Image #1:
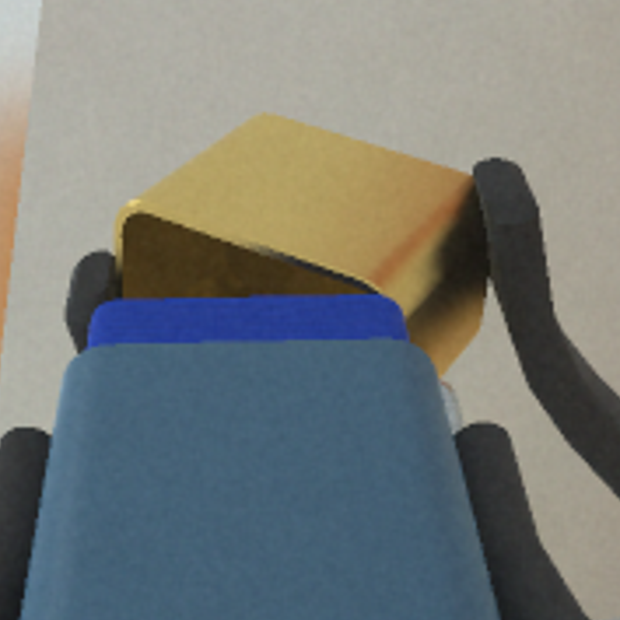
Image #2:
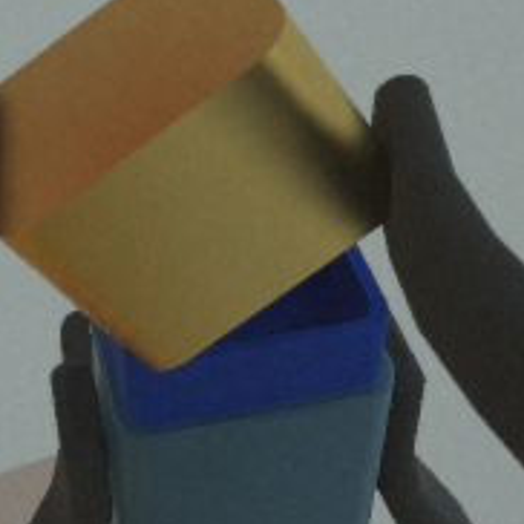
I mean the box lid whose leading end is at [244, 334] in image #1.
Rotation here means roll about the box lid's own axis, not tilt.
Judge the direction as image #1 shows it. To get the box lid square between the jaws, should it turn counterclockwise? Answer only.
Yes

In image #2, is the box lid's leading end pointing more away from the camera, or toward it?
Away

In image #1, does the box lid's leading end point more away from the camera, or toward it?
Toward
